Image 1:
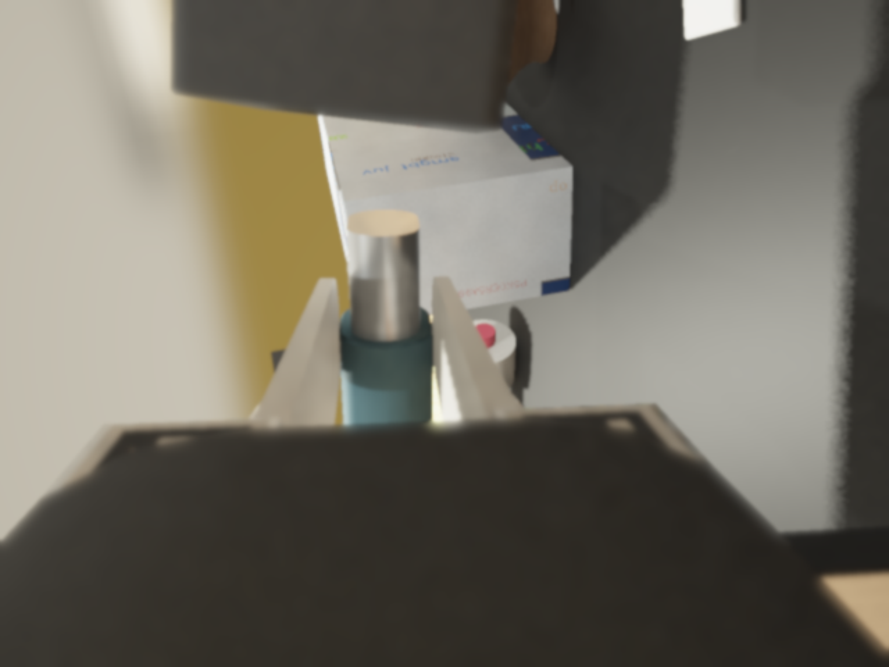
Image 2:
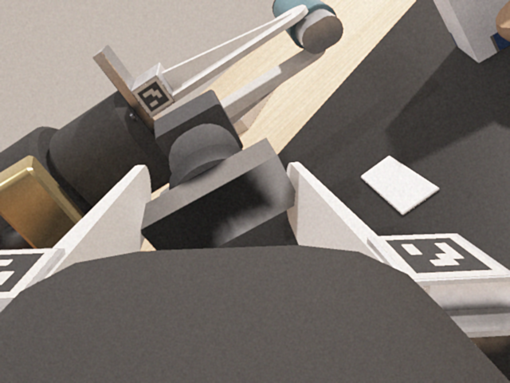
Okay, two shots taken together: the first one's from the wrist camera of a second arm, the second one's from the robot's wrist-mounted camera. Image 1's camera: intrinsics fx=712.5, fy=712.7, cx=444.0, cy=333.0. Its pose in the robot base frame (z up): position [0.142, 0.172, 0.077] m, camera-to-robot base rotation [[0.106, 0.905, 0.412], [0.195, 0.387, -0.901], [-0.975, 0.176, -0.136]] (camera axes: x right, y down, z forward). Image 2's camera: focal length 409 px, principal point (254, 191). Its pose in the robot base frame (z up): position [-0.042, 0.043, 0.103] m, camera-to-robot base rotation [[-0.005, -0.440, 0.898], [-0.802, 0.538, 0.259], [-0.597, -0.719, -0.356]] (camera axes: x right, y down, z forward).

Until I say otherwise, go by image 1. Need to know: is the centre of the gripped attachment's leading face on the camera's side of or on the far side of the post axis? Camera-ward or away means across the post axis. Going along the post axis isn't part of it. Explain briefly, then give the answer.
Image 1: leading end at (357, 117), post at (383, 222)
Image 2: leading end at (195, 126), post at (322, 35)
Let g be the gap along the axis, d the offset away from image 1's camera, and s the offset to the right in image 1
s ≈ -2.9 mm
In image 1 it looks 10.0 mm out along the axis: 0.97 g + 0.25 d = 10.0
In image 2 it looks 68.8 mm across the axis (down is positive): -0.94 d + 0.35 s = 68.8
Solving: g = 29.5 mm, d = -74.3 mm
=> camera's side

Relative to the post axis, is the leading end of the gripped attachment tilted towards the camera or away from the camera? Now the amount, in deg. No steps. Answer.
7 degrees towards

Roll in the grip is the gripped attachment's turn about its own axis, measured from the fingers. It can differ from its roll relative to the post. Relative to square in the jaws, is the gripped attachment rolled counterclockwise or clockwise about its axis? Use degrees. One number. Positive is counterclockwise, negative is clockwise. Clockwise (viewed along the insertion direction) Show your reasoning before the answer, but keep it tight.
Across its leading end, its midline runs from (225, 102) to (488, 132)
Square in the fingers, that would run from (253, 107) to (477, 130)
So it's rolled about 27° counterclockwise
=> +27

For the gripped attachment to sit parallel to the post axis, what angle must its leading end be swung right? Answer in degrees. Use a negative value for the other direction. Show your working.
Leading end at (357, 117)
10 mm back along its center line: (365, 5)
If it were straight, that would be at (353, 3)
The difference has a component of 12.5 px right
At about 10.96 px/mm, that's 12.5 / 10.96 = 1.1 mm
Its tail end leans asin(1.1 / 10) = 6° that way, so its leading end points left
=> +6

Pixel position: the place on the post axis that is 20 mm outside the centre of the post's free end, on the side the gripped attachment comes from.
(380, 122)

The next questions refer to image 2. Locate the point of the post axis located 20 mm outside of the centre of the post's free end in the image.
(332, 43)

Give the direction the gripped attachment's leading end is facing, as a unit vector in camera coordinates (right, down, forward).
[-0.24, -0.53, 0.81]

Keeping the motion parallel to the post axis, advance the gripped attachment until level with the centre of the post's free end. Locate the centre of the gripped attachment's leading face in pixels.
(198, 105)

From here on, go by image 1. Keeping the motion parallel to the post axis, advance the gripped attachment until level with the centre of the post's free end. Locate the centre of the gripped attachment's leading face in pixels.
(368, 387)

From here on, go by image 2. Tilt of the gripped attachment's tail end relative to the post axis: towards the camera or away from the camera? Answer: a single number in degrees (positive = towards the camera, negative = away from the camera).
-5

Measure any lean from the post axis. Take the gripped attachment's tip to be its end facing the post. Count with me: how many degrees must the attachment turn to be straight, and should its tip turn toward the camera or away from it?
5 degrees, away from the camera.
